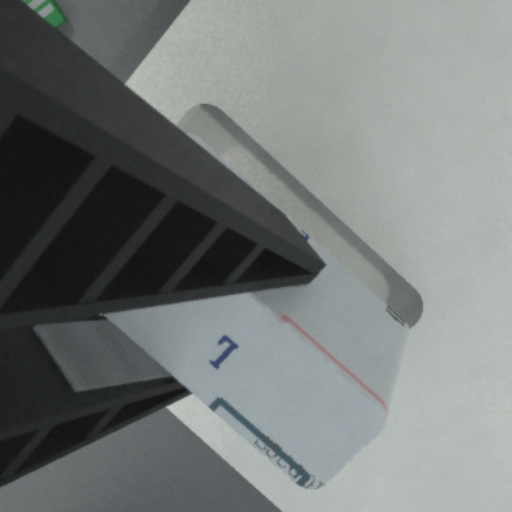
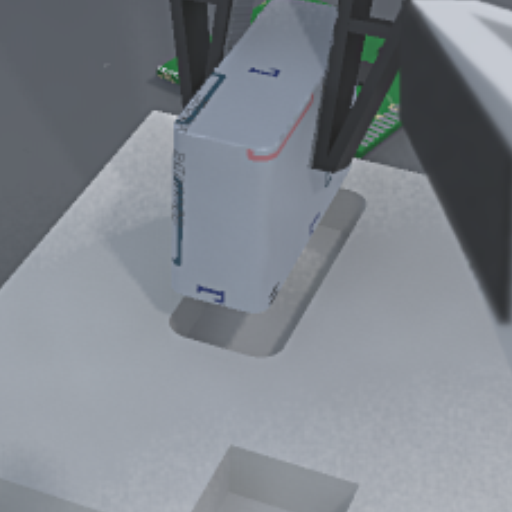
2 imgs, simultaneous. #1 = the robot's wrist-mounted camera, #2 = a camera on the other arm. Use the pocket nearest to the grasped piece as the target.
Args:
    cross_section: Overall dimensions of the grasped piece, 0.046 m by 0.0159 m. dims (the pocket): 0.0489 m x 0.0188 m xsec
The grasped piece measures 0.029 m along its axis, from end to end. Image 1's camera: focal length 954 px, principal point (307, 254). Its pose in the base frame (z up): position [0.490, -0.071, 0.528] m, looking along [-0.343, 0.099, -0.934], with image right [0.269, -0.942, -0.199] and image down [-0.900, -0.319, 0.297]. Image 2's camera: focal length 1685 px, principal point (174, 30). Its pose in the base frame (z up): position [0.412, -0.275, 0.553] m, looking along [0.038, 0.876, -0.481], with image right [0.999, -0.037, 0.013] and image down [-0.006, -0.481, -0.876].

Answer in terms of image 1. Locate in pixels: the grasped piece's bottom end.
(269, 265)
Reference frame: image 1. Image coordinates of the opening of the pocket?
(281, 241)
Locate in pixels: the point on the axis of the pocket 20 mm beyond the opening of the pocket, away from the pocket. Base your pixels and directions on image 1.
(248, 282)
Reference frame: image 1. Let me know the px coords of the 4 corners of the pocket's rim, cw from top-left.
(202, 92), (434, 306), (354, 382), (131, 178)
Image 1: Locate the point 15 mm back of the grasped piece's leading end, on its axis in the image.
(243, 298)
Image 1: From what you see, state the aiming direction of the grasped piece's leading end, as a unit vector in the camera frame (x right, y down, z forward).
[0.20, -0.30, 0.93]
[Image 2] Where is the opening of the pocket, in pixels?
(273, 259)
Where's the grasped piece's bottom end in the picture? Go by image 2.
(265, 223)
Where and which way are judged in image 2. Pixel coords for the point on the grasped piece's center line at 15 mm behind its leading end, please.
(269, 145)
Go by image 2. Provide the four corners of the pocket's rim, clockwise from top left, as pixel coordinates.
(271, 170), (373, 195), (274, 363), (160, 330)
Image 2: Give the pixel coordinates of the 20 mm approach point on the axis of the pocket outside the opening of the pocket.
(278, 156)
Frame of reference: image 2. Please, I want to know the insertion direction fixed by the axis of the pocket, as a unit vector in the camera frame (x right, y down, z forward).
[-0.01, 0.88, 0.48]
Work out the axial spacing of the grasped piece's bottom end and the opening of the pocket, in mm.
7.4
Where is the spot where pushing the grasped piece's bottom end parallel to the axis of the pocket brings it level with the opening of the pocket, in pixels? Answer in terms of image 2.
(264, 260)
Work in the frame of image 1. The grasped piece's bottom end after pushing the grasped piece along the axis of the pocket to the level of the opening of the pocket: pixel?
(280, 251)
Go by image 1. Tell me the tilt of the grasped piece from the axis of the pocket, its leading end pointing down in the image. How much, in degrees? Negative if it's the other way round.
0
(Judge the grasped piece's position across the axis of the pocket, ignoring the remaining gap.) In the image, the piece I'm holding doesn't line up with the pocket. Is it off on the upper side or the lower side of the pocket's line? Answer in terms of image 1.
lower
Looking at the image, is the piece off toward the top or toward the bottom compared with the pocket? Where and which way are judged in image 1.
It's off toward the bottom of the image.
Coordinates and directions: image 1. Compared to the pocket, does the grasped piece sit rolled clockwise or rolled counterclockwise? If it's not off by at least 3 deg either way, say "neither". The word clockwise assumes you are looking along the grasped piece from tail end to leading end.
neither
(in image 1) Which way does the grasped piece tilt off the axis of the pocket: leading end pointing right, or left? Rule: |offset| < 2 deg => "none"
none
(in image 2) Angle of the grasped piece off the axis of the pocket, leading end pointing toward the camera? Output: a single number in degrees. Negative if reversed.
0
